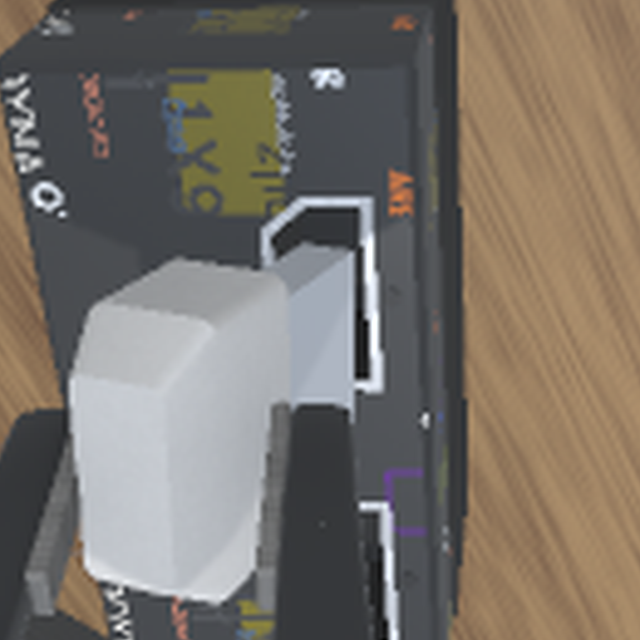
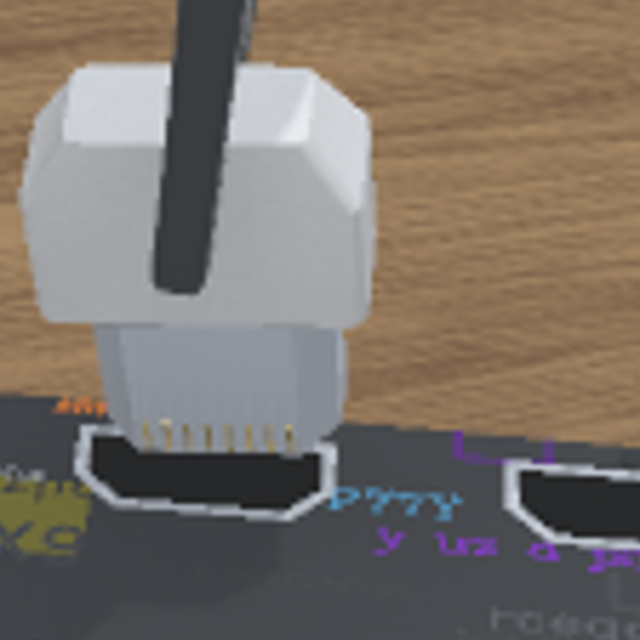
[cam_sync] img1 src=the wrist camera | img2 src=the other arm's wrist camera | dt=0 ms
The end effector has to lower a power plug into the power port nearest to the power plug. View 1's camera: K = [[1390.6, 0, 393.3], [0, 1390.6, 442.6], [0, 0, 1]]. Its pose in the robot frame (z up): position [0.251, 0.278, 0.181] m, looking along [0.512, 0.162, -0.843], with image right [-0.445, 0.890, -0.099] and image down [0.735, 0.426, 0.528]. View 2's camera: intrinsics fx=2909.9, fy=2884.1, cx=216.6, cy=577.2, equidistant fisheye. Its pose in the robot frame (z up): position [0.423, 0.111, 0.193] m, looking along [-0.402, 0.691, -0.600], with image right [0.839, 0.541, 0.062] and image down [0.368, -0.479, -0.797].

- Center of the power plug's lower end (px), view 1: (313, 337)
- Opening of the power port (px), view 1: (321, 297)
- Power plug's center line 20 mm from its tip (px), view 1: (219, 411)
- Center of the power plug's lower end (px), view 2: (225, 413)
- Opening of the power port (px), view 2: (204, 473)
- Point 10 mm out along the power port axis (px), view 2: (211, 377)
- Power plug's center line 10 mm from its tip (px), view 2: (216, 335)
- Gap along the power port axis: 7 mm
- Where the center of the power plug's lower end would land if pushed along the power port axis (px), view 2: (221, 475)
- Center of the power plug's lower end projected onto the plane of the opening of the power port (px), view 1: (322, 309)

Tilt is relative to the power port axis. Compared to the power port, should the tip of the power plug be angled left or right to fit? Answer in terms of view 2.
Left.

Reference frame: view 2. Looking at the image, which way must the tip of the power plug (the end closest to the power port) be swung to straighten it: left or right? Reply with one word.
left

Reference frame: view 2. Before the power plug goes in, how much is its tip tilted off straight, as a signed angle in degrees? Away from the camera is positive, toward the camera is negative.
+16°
